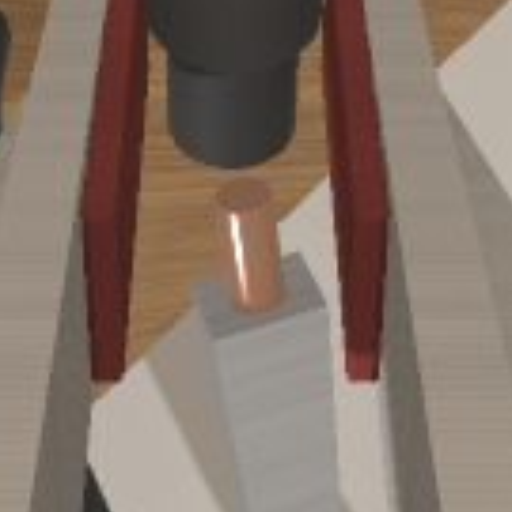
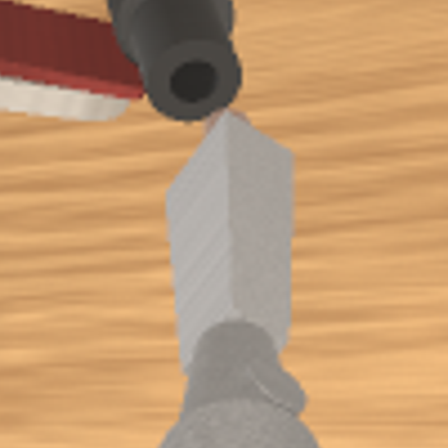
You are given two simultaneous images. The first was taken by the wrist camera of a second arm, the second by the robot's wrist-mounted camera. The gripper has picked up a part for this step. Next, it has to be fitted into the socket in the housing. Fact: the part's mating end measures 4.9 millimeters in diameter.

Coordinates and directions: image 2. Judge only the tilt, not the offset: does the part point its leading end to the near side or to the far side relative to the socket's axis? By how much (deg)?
Far side, 15°
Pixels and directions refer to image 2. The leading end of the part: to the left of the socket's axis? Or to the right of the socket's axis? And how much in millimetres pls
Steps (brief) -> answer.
Leading end at [227, 130], socket at [194, 81]
Gap along the axis ≈ 9.8 mm
Pushed straight in, it lands at [208, 74]
Its miss has a component of 15.9 px right
Scale that way ≈ 9.82 px/mm
Offset = 15.9 / 9.82 = 1.6 mm
Final answer: Right, 1.6 mm
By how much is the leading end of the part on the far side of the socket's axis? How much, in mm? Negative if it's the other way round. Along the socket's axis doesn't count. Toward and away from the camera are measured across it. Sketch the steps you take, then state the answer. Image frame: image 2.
Image 2: leading end at [227, 130], socket at [194, 81]
Image 1: leading end at [242, 194], socket at [231, 119]
Let g be the gap along the axis, d the offset away from image 2's camera, and s the offset to the right in image 2
s ≈ 1.6 mm
In image 2 it looks 5.5 mm out along the axis: 0.58 g + 0.82 d - 0.01 s = 5.5
In image 1 it looks 5.9 mm out along the axis: 0.69 g - 0.39 d - 0.61 s = 5.9
Solving: g = 9.8 mm, d = -0.2 mm
Final answer: -0.2
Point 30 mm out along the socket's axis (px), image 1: [226, 363]
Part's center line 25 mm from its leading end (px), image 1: [279, 441]
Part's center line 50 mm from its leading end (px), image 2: [237, 419]
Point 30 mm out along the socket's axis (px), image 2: [256, 270]
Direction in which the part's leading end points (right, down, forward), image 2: [-0.01, -0.43, 0.90]
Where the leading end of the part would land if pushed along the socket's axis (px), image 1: [245, 107]
